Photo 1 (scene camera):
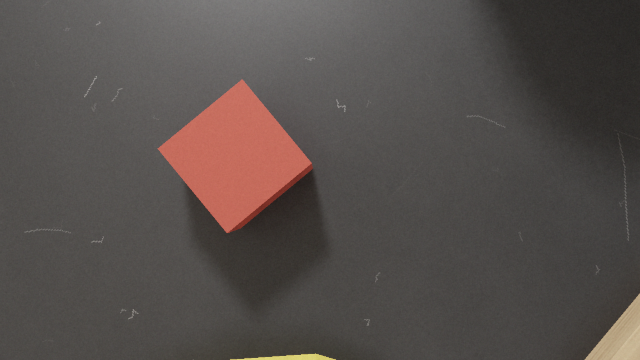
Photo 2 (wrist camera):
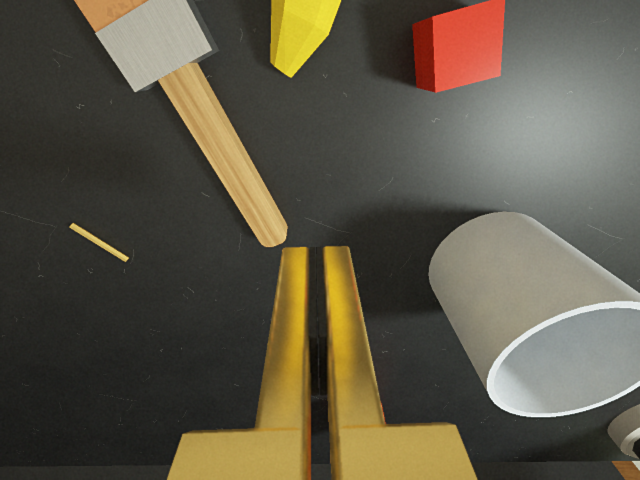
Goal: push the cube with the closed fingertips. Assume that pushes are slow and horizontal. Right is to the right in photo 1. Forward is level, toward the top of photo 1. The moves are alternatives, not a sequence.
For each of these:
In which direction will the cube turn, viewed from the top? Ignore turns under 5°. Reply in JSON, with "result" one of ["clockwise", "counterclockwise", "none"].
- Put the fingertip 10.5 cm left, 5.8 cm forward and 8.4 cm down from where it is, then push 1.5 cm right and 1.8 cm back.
{"result": "clockwise"}
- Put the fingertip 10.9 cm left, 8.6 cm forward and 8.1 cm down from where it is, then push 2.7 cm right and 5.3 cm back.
{"result": "clockwise"}
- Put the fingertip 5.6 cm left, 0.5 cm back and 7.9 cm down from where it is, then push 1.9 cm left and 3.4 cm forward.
{"result": "counterclockwise"}
